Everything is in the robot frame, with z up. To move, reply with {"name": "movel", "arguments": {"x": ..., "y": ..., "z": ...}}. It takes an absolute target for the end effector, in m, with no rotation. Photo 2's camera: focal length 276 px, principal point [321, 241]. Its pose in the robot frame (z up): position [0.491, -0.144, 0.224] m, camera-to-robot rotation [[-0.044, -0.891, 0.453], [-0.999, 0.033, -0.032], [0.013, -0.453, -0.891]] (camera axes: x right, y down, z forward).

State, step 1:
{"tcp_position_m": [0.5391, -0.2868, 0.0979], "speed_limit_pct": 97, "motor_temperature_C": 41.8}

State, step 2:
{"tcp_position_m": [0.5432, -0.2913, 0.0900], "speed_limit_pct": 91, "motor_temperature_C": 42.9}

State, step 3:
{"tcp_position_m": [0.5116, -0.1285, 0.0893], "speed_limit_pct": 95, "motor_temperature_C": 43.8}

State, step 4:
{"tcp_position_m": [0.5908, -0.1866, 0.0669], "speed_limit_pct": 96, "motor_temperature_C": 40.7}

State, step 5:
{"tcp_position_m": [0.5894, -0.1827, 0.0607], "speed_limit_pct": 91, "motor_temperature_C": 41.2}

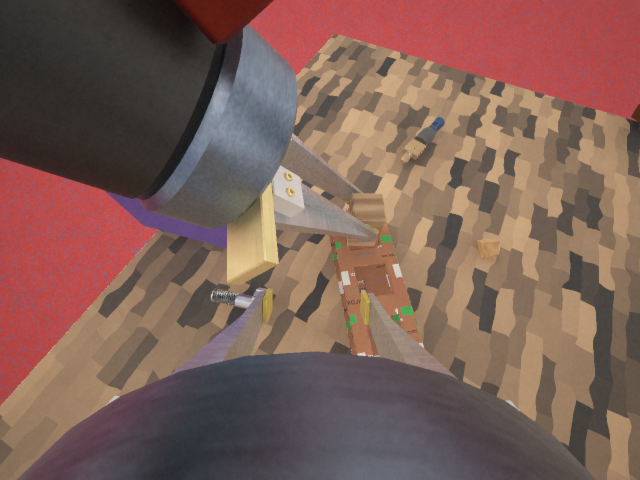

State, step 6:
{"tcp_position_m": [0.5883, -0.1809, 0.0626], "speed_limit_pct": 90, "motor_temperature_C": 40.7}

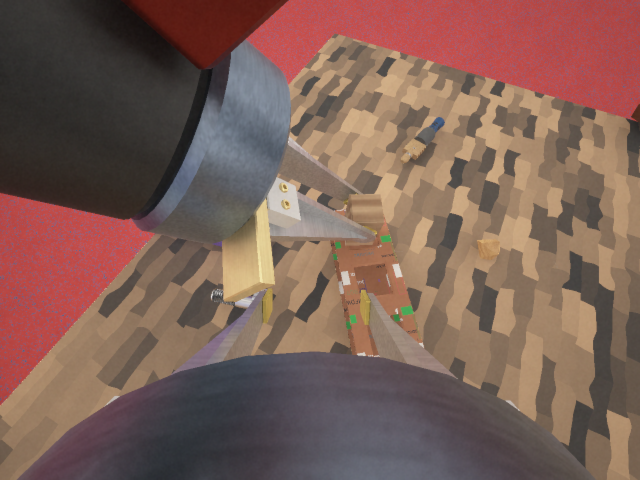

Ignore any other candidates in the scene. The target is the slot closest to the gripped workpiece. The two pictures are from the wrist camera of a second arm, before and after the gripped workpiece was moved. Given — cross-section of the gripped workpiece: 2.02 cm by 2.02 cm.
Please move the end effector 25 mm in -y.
{"name": "movel", "arguments": {"x": 0.5883, "y": -0.2059, "z": 0.0626}}
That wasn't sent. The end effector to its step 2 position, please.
{"name": "movel", "arguments": {"x": 0.5432, "y": -0.2913, "z": 0.0900}}
